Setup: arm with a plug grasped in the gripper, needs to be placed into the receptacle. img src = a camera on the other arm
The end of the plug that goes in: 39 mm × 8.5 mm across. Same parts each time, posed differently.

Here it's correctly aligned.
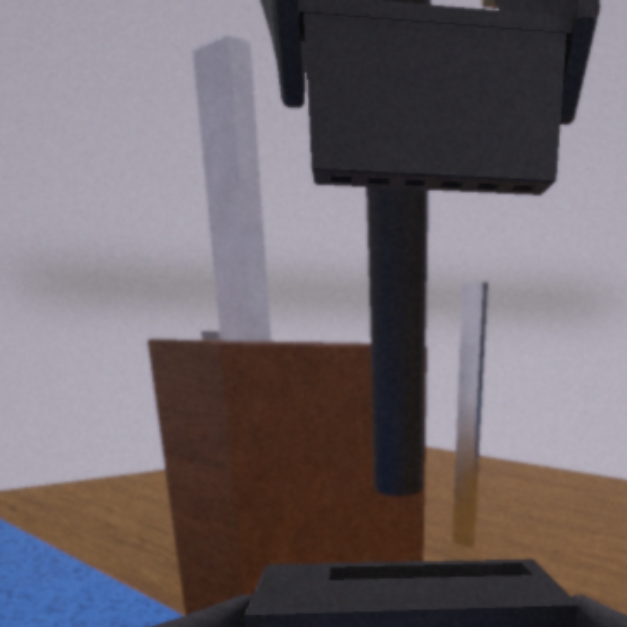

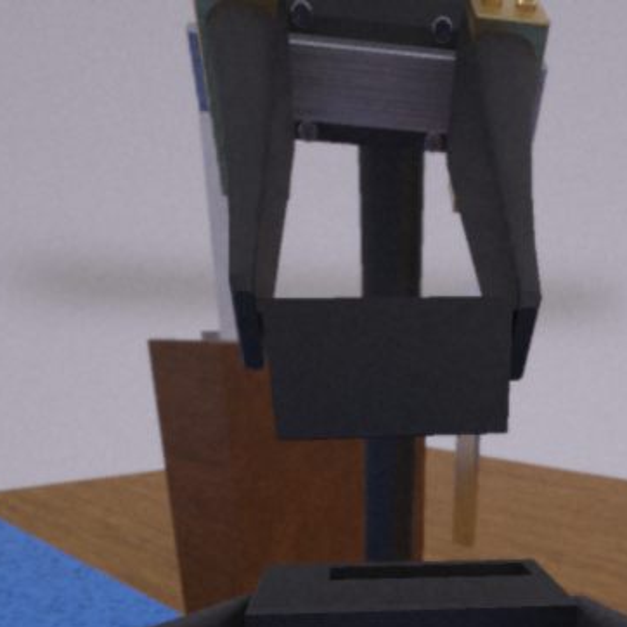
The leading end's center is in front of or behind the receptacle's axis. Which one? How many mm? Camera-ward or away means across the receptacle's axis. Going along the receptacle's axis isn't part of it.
6.8 mm in front
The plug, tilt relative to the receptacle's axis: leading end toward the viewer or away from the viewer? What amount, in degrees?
5 degrees away
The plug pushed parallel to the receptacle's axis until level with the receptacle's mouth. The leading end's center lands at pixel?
(394, 581)

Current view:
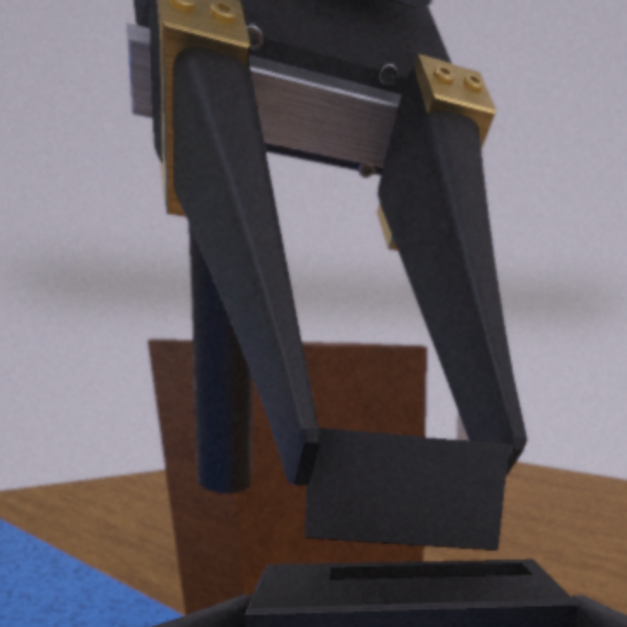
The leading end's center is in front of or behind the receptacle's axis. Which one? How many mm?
7.4 mm behind
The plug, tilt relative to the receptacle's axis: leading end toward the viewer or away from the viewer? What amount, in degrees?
7 degrees toward
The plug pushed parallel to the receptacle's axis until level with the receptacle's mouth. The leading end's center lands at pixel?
(402, 561)

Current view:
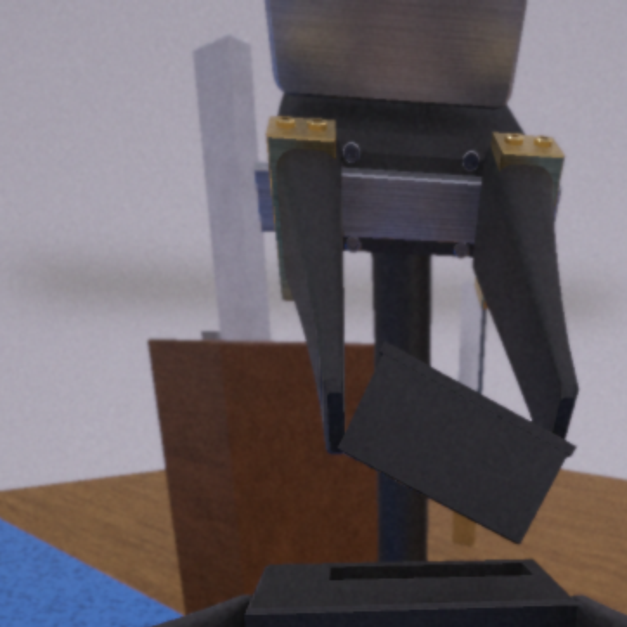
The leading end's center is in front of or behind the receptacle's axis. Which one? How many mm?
3.2 mm behind
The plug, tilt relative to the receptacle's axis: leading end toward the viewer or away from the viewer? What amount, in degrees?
11 degrees toward
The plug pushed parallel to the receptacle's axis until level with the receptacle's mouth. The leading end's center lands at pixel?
(429, 566)

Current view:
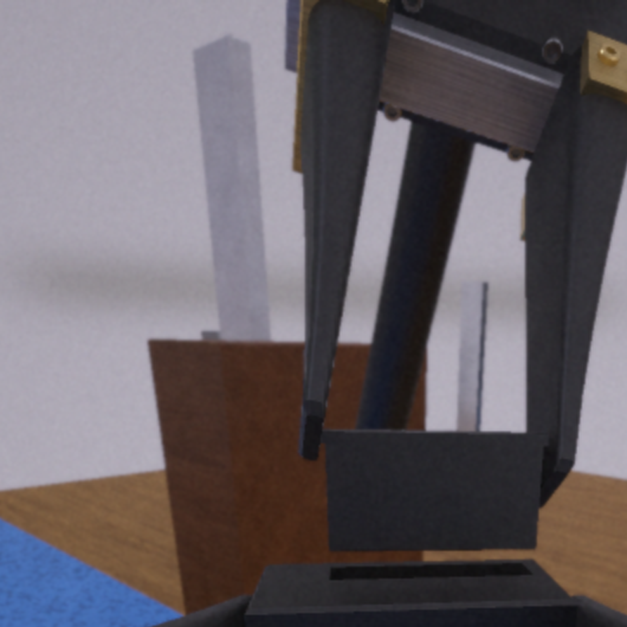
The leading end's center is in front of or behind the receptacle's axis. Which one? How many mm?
2.3 mm in front
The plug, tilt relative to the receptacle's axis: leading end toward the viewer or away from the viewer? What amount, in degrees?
2 degrees toward
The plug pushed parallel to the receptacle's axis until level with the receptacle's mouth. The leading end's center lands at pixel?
(431, 574)

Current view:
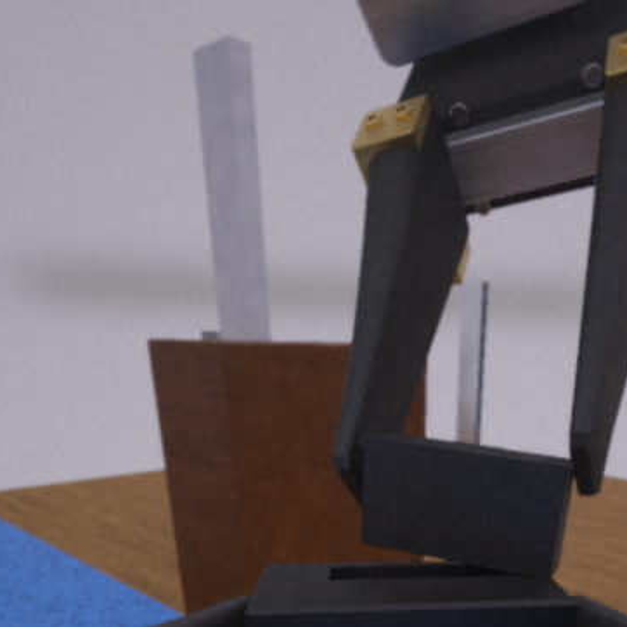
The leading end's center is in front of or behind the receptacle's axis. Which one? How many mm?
1.6 mm behind
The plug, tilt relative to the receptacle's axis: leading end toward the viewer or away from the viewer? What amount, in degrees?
4 degrees away
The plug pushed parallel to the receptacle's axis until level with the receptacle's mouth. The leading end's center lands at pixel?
(458, 569)

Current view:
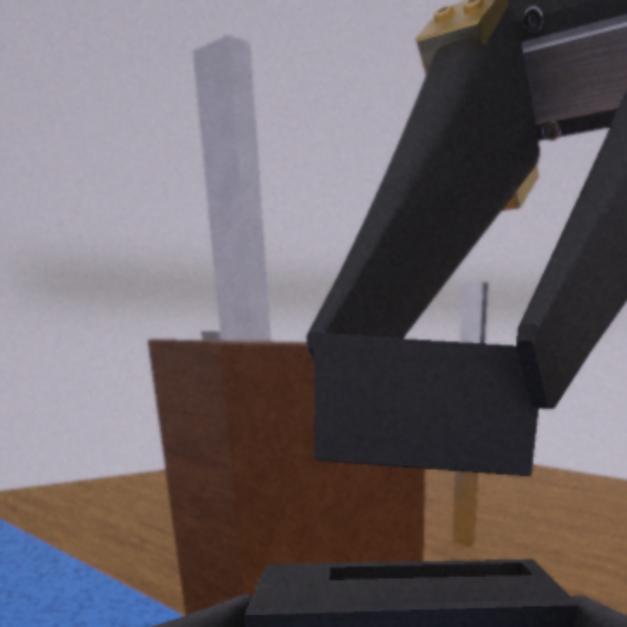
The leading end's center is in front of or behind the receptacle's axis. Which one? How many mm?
2.2 mm in front
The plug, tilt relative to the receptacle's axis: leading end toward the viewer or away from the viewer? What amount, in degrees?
1 degree away
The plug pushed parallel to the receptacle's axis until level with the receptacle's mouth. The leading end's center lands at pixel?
(424, 574)

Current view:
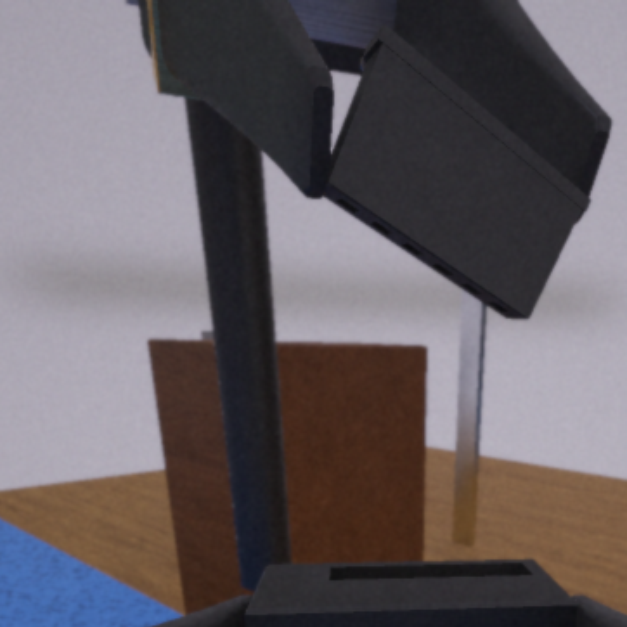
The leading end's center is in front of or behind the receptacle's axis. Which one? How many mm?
2.2 mm in front
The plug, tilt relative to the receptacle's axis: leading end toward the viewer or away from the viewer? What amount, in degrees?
5 degrees toward
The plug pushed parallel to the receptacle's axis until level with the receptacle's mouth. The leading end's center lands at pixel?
(426, 574)
